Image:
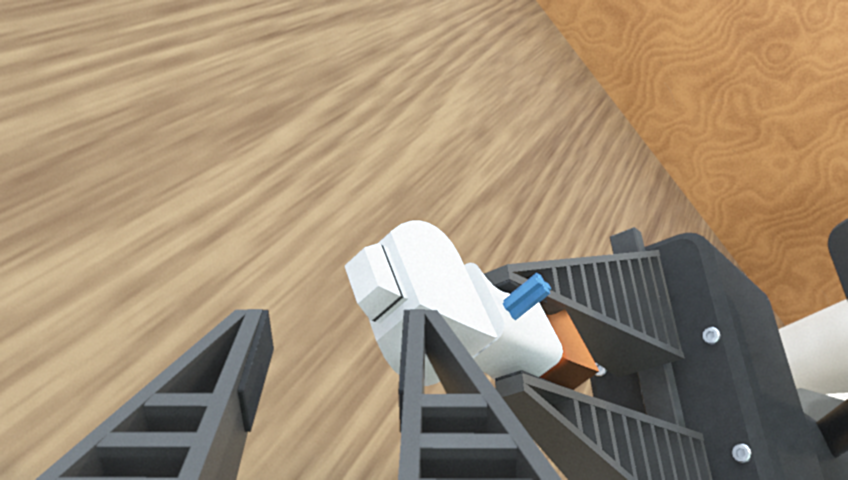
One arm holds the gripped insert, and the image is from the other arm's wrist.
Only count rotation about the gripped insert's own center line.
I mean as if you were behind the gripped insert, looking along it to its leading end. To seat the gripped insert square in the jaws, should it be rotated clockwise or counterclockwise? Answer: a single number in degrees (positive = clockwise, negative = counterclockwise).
-18.8
